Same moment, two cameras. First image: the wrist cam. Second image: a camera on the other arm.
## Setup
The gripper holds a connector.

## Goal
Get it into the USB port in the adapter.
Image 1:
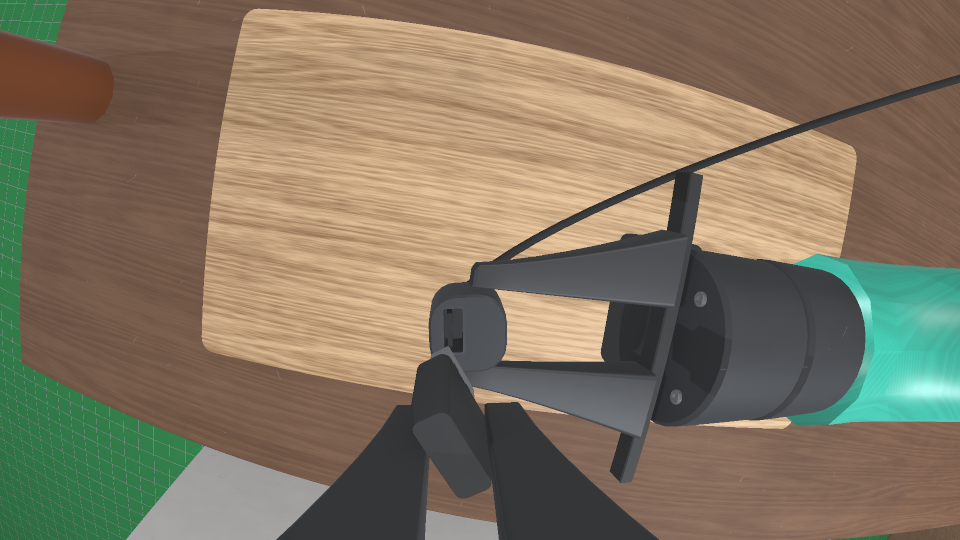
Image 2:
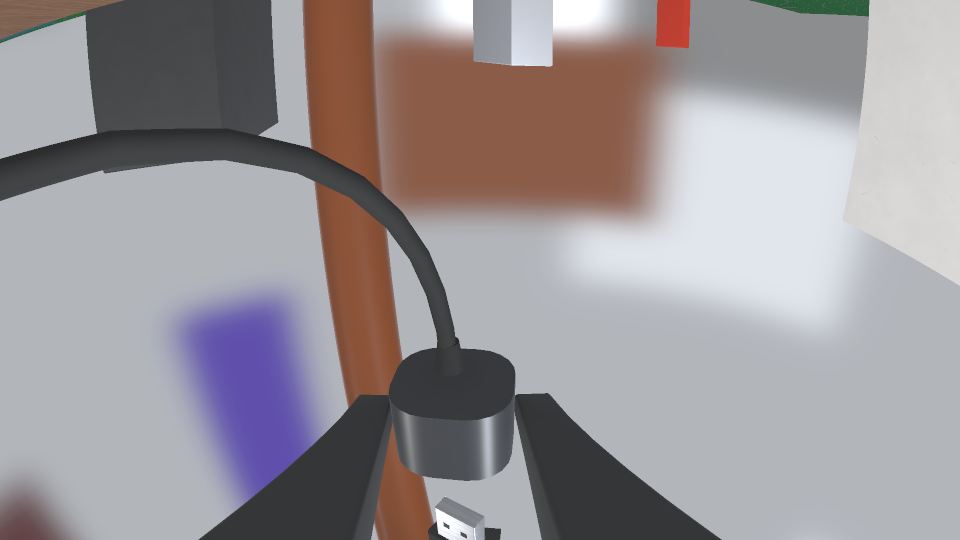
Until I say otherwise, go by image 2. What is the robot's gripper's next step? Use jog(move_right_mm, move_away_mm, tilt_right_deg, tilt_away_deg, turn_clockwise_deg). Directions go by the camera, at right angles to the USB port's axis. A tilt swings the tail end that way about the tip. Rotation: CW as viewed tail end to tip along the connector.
jog(-0.1, -0.2, 0, 0, 27)
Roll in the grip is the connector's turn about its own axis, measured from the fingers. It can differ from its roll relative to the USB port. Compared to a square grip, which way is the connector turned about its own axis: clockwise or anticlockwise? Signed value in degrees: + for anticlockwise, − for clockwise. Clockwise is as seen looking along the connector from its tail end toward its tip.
27
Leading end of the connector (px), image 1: [452, 372]
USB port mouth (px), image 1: [453, 330]
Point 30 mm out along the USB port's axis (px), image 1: [453, 374]
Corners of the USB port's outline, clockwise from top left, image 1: [443, 308], [462, 308], [463, 352], [444, 352]
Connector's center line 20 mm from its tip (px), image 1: [452, 414]
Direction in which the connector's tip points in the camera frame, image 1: [-0.03, -0.18, 0.98]
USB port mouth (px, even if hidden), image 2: [453, 428]
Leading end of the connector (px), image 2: [459, 511]
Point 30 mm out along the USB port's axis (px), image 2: [459, 514]
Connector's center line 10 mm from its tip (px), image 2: [460, 534]
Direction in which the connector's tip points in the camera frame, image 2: [-0.03, -0.91, -0.40]
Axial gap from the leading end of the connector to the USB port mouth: 29 mm
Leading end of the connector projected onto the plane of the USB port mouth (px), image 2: [453, 427]
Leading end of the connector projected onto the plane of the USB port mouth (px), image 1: [452, 331]
